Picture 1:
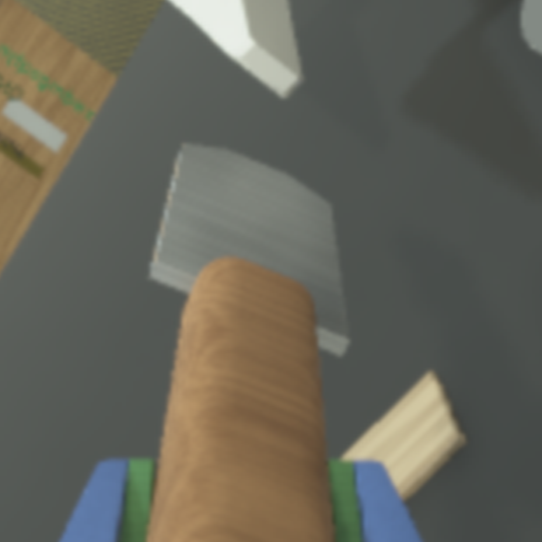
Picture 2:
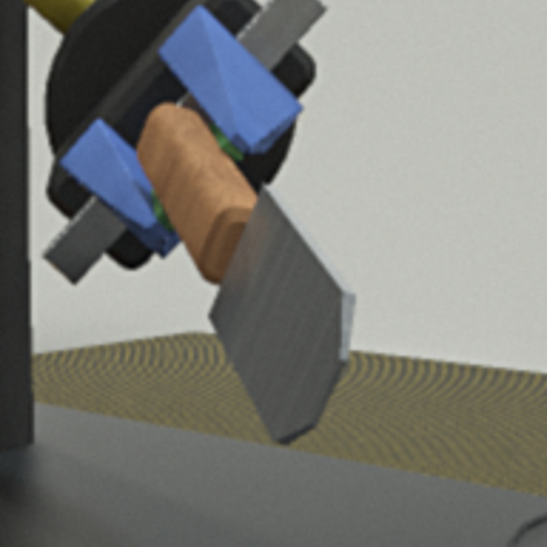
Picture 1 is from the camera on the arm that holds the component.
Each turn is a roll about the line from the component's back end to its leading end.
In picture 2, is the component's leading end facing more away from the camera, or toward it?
Toward
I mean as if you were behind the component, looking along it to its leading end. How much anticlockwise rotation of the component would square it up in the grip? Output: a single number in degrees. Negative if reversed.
22.5
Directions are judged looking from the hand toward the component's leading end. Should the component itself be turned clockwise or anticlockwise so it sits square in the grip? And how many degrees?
Anticlockwise, 22.5°
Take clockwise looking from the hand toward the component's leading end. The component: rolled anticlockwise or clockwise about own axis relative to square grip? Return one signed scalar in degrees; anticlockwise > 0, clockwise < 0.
-22.5
